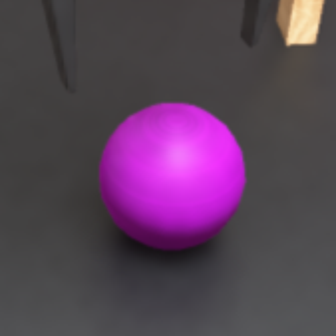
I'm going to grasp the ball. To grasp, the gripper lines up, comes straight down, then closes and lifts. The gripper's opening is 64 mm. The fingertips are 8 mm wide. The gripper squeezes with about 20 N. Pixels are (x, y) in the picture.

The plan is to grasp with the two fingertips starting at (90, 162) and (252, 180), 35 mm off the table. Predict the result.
It's held firmly, and lifts cleanly.
